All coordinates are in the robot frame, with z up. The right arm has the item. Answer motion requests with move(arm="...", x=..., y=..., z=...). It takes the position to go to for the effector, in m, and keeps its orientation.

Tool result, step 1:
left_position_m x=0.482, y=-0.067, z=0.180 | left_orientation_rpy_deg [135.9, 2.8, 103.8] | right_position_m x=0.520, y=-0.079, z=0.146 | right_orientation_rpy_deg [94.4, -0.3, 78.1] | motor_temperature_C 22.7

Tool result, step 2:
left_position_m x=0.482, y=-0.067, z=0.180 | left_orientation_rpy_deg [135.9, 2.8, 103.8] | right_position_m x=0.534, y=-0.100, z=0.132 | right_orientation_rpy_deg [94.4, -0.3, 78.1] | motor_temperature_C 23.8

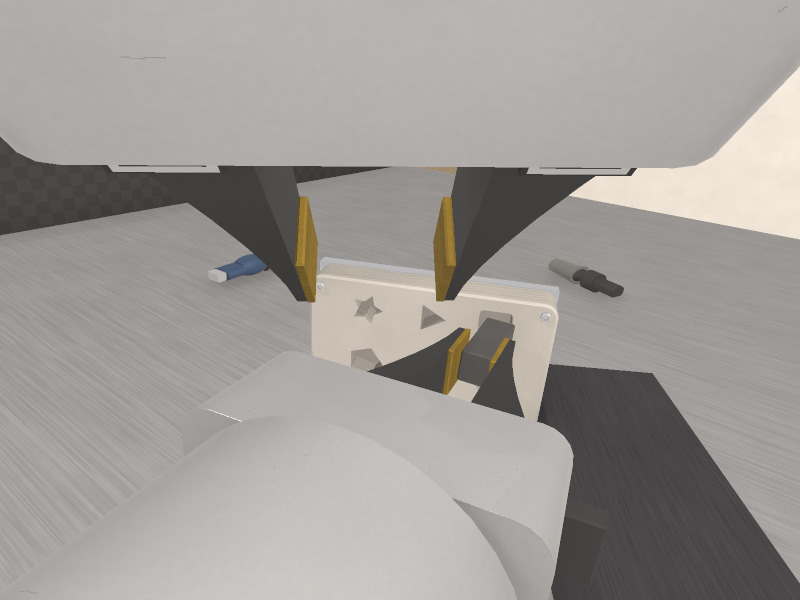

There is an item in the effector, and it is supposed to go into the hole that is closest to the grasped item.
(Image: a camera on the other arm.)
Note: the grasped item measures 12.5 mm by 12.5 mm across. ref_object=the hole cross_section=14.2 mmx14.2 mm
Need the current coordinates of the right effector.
x=0.534, y=-0.100, z=0.132
